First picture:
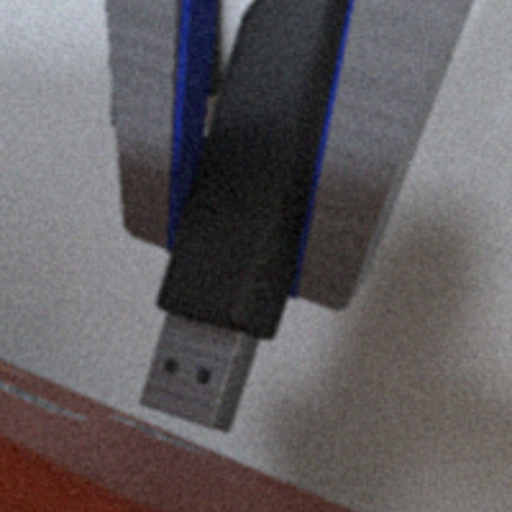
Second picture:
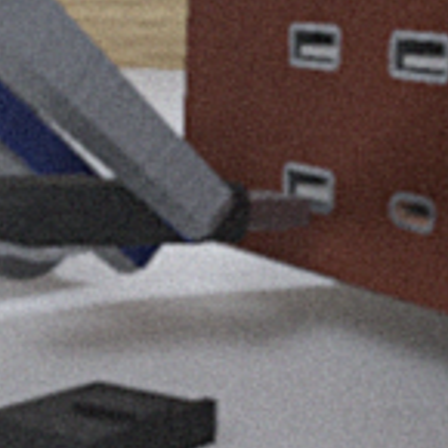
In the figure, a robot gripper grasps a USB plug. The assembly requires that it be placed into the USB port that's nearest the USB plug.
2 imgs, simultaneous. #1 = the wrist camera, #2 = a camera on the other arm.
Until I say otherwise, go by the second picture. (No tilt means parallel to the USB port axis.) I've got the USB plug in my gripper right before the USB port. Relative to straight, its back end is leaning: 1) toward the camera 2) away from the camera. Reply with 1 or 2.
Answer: 1
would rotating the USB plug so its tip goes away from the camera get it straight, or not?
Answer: no
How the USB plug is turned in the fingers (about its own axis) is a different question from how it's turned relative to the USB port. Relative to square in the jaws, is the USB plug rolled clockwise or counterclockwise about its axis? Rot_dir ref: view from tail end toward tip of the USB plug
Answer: Clockwise
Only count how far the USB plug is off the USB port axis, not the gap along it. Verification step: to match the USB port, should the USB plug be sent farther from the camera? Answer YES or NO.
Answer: NO
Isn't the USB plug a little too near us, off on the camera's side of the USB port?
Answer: No
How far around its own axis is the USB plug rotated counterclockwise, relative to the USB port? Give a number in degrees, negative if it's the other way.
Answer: 2
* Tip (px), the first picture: (183, 418)
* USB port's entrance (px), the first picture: (155, 433)
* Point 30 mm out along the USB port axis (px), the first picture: (245, 193)
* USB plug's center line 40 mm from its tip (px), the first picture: (287, 89)
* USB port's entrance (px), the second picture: (308, 188)
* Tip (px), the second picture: (289, 209)
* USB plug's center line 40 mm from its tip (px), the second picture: (57, 211)
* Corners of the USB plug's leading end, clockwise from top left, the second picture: (268, 191), (312, 198), (310, 227), (266, 219)
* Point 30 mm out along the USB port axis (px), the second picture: (134, 194)
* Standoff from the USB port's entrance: 2.9 mm
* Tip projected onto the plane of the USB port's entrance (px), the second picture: (304, 208)
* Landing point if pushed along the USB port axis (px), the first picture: (175, 440)
